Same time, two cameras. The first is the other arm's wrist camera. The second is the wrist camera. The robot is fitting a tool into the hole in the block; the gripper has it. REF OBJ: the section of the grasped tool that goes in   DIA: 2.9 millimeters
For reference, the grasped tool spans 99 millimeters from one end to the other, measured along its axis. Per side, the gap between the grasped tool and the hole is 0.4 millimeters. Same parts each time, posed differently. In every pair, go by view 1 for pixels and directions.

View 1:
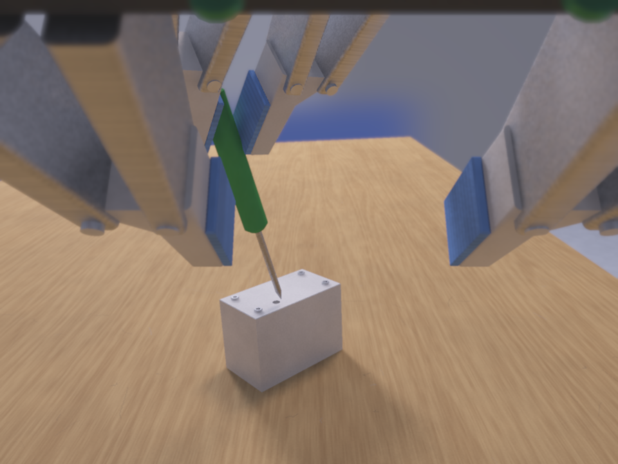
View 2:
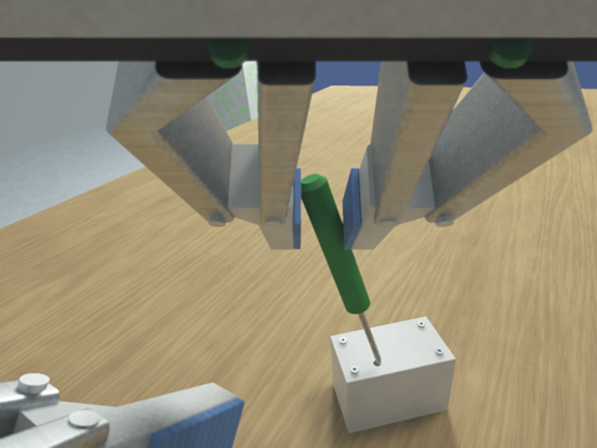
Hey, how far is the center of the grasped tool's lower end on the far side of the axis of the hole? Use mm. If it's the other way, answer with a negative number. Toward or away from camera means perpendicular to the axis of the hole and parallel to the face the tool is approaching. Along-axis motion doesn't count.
-2.5
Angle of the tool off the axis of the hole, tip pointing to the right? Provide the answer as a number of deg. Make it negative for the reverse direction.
13
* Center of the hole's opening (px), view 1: [276, 302]

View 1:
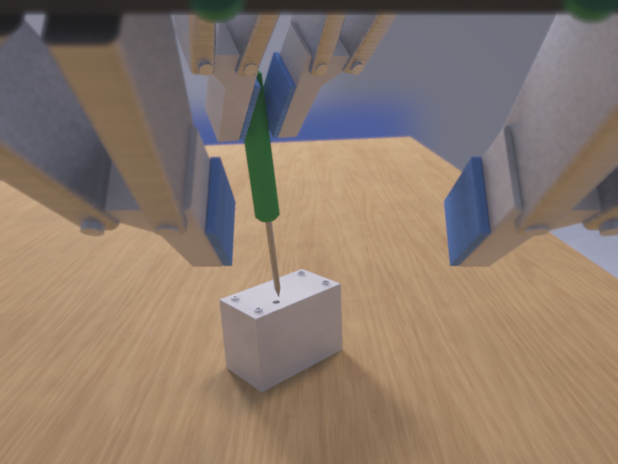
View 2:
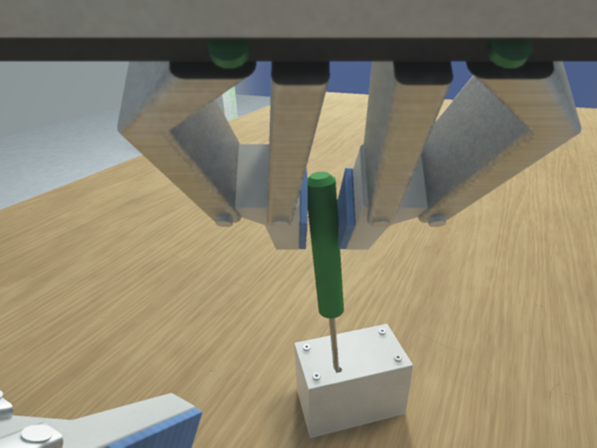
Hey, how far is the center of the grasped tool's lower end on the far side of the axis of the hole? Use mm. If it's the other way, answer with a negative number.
-6.9
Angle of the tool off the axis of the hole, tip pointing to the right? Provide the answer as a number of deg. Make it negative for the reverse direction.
4
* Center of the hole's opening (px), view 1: [276, 302]

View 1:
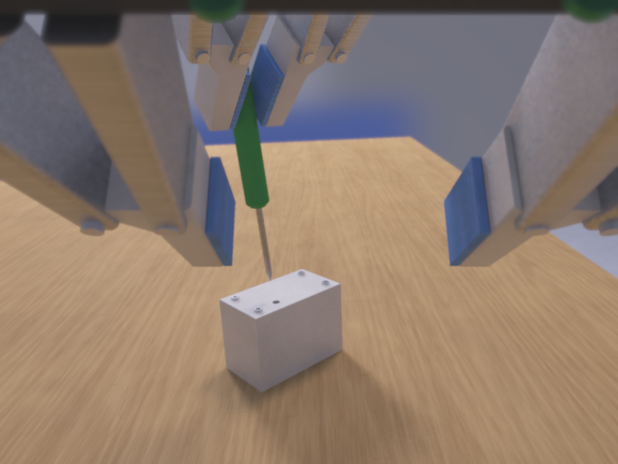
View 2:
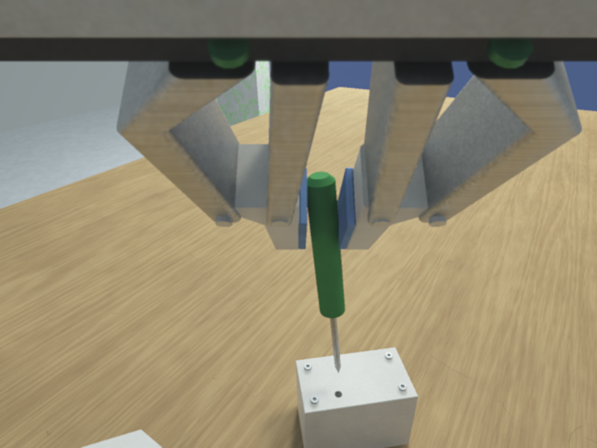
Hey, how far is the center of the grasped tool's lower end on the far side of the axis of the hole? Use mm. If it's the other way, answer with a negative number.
4.1
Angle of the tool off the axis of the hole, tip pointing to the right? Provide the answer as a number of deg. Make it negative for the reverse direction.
5
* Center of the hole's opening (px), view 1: [276, 302]

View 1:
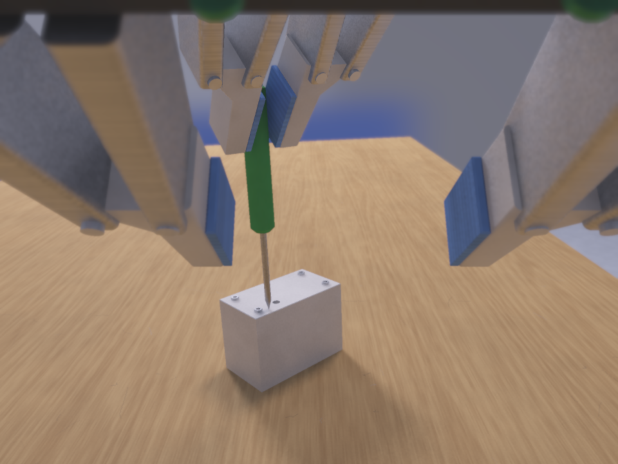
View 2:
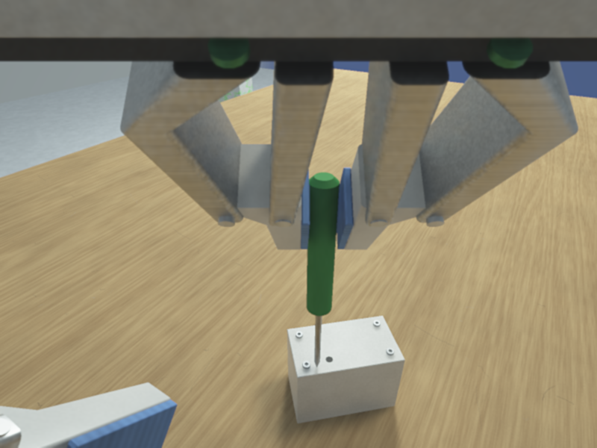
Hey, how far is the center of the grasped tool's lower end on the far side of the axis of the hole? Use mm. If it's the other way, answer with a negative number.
-6.7
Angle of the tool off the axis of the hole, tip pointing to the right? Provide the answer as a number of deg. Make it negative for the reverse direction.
0
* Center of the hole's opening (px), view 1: [276, 302]

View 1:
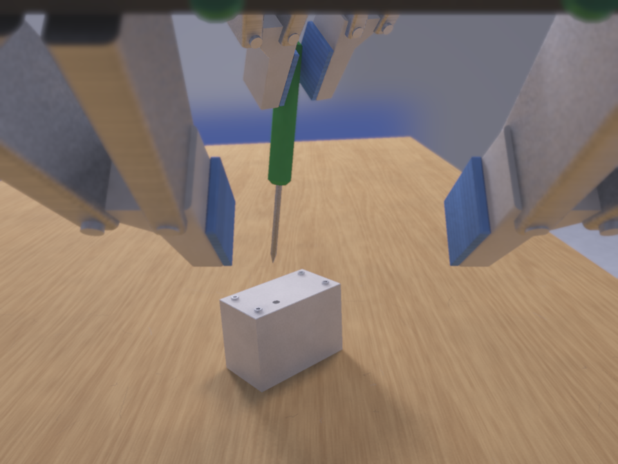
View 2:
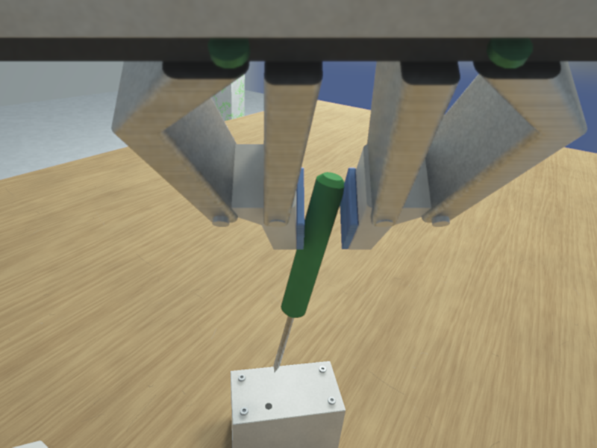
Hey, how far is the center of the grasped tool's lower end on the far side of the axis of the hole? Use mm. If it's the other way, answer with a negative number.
4.8
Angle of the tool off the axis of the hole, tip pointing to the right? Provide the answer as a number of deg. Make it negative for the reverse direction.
-8
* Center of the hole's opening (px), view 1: [276, 302]

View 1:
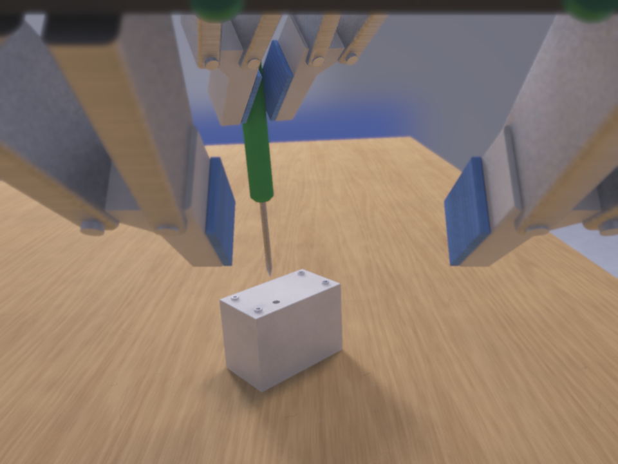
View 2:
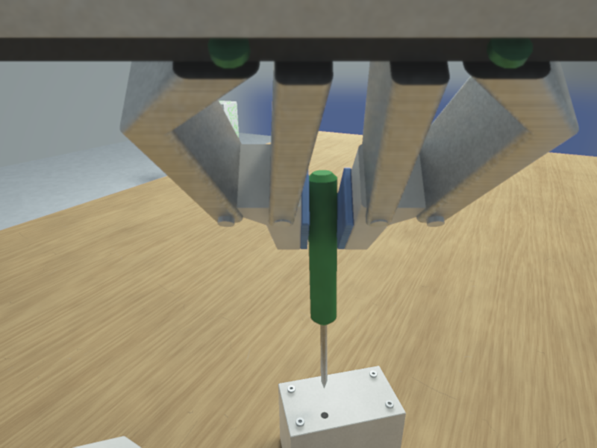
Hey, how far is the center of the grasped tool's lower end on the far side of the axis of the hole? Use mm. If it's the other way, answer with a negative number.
4.1
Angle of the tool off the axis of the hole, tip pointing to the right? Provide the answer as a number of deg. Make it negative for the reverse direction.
2
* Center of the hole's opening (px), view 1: [276, 302]
